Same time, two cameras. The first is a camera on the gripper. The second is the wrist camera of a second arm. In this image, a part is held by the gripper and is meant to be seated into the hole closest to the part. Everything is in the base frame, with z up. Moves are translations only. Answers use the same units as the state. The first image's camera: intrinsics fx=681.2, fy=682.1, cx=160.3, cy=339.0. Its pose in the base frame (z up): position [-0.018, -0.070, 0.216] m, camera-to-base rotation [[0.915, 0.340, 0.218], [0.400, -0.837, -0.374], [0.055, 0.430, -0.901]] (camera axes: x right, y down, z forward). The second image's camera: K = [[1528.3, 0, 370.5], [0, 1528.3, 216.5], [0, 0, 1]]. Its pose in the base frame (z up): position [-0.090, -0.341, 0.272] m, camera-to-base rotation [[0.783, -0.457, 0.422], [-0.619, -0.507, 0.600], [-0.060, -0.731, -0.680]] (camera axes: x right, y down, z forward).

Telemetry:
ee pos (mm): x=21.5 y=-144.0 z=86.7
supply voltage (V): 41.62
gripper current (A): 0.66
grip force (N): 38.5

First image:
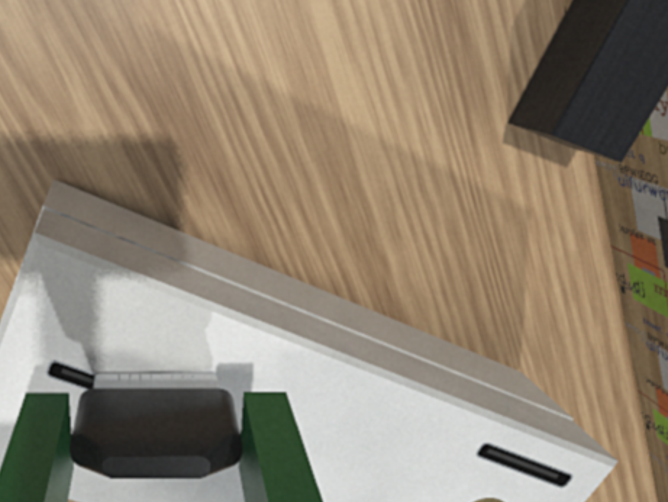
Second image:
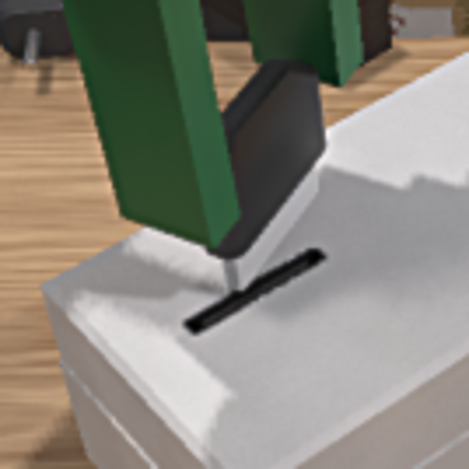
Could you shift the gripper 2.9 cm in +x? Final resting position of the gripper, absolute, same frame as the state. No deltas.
x=50.5 y=-144.0 z=86.7
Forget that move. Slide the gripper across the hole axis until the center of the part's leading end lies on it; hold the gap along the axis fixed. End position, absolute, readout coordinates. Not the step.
x=11.0 y=-152.0 z=86.7
